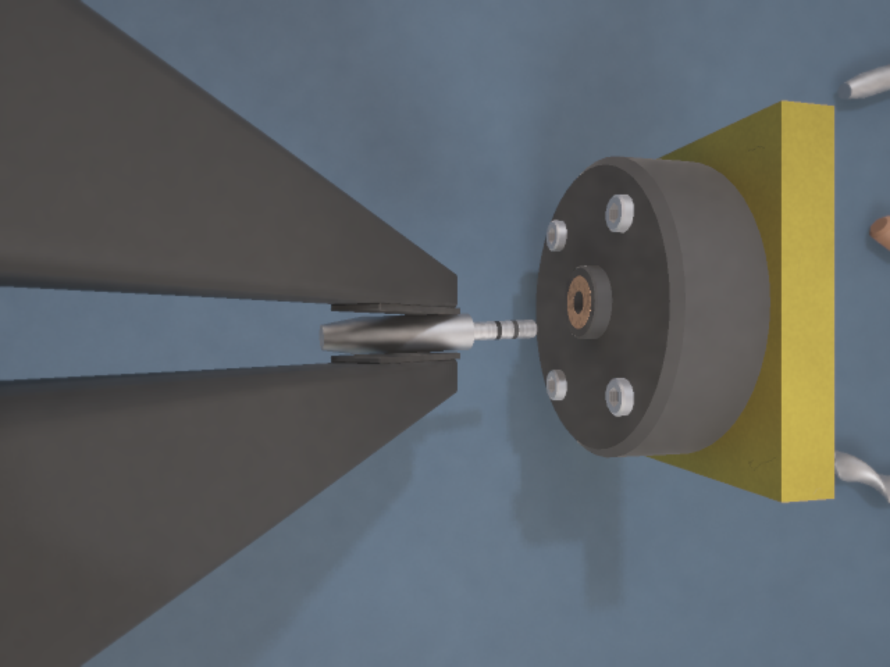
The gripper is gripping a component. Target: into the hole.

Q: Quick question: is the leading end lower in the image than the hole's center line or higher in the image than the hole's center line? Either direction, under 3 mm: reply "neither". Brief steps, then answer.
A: Leading end at (534, 328), hole at (578, 302)
Gap along the axis ≈ 6.6 mm
Pushed straight in, it lands at (566, 328)
Its miss has a component of 26.5 px toward the bottom of the picture
Scale that way ≈ 5.25 px/mm
Offset = 26.5 / 5.25 = 5.0 mm
So: lower
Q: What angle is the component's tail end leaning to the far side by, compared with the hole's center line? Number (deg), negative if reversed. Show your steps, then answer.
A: Leading end at (534, 328)
30 mm back along its center line: (383, 335)
If it were straight, that would be at (378, 328)
The difference has a component of 2.9 px to the near side
At about 0.84 px/mm, that's 2.9 / 0.84 = 3.5 mm
Its tail end leans asin(3.5 / 30) = 7° that way, so its leading end points to the far side
So: -7
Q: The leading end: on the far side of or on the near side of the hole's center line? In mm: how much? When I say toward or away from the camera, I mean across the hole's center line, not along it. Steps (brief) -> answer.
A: Leading end at (534, 328), hole at (578, 302)
Gap along the axis ≈ 6.6 mm
Pushed straight in, it lands at (566, 328)
Its miss has a component of 12.1 px to the far side
Scale that way ≈ 2.29 px/mm
Offset = 12.1 / 2.29 = 5.3 mm
So: far side, 5.3 mm
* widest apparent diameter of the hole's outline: 23 px
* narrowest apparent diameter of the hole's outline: 10 px
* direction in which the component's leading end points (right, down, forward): [0.93, -0.04, 0.35]
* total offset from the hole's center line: 7.3 mm
